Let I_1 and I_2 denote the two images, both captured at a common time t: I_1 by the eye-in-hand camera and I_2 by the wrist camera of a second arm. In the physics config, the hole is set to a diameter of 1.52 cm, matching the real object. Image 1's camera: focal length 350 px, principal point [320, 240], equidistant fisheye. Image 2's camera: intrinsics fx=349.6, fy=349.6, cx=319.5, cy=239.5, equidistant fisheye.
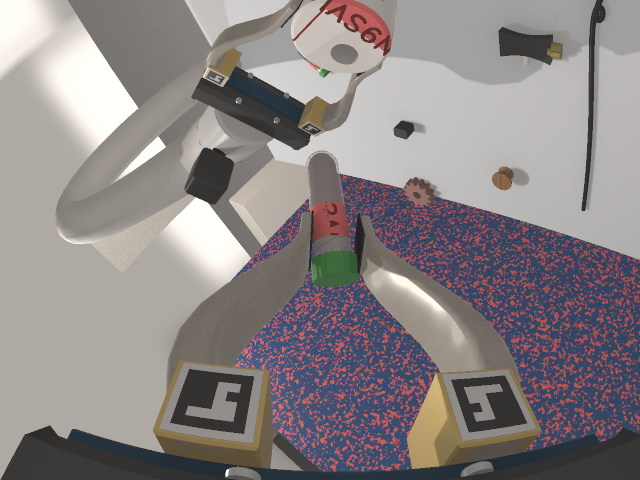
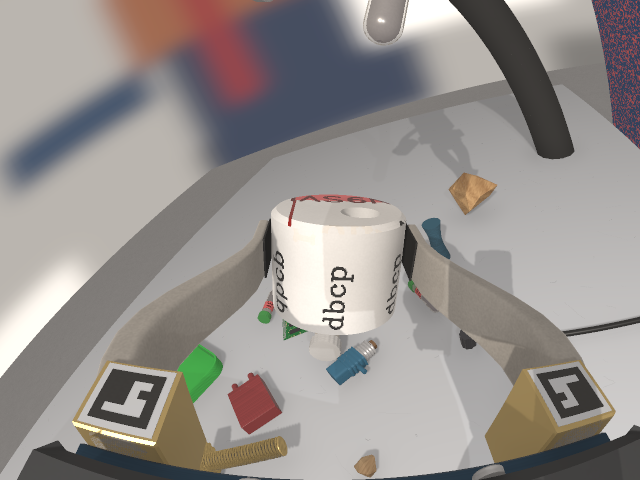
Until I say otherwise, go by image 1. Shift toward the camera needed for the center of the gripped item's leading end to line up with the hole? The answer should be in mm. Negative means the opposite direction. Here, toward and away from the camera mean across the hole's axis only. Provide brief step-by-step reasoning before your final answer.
Image 1: tip at [320, 154], hole at [344, 54]
Image 2: tip at [379, 42], hole at [360, 212]
Let g be the gap along the axis, d the offset away from image 1's camera, and s the offset to the right in image 1
s ≈ 1.4 mm
In image 1 it looks 46.1 mm out along the axis: 0.67 g + 0.74 d = 46.1
In image 2 it looks 60.3 mm out along the axis: 0.97 g - 0.21 d + 0.14 s = 60.3
Solving: g = 63.1 mm, d = 5.2 mm
=> 5.2
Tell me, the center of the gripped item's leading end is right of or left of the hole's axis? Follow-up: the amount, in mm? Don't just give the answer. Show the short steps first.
Tip at [320, 154], hole at [344, 54]
Gap along the axis ≈ 63.2 mm
Pushed straight in, it lands at [345, 61]
Its miss has a component of 2.6 px right
Scale that way ≈ 1.85 px/mm
Offset = 2.6 / 1.85 = 1.4 mm
=> 1.4 mm right
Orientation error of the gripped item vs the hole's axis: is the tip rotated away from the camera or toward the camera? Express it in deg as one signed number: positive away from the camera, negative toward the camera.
9
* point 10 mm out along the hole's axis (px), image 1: [340, 66]
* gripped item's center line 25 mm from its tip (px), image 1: [326, 201]
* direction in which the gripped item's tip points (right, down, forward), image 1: [-0.10, -0.91, 0.40]
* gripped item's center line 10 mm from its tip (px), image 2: [384, 20]
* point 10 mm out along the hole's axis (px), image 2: [362, 186]
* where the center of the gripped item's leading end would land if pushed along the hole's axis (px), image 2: [370, 215]
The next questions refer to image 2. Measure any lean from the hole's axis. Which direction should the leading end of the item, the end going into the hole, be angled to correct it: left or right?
right
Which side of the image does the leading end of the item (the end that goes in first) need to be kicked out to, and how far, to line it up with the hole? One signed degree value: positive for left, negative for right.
-9°
